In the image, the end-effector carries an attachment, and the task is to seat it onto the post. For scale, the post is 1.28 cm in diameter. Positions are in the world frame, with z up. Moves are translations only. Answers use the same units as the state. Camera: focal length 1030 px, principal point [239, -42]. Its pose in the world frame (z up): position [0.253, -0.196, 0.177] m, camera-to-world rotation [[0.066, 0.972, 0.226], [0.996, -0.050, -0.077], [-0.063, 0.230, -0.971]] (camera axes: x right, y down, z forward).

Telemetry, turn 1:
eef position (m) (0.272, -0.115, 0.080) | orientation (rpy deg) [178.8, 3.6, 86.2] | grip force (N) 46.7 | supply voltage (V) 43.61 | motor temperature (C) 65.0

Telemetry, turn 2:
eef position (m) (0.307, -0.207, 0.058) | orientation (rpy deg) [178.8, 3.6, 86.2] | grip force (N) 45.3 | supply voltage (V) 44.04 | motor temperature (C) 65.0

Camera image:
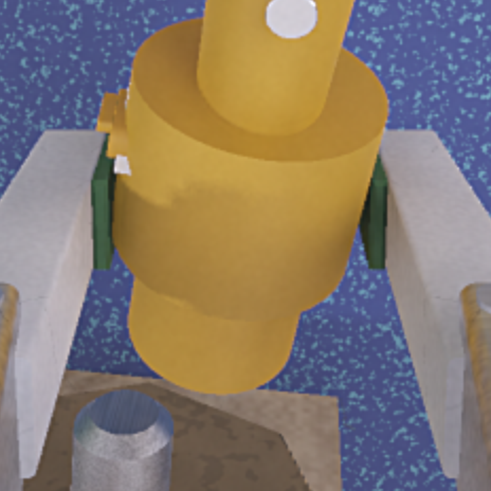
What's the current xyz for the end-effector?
(0.307, -0.207, 0.058)

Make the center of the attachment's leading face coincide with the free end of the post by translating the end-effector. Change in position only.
(0.012, -0.012, -0.001)

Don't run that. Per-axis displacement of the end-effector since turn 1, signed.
(0.035, -0.092, -0.022)

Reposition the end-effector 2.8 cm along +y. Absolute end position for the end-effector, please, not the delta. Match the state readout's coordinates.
(0.307, -0.179, 0.058)
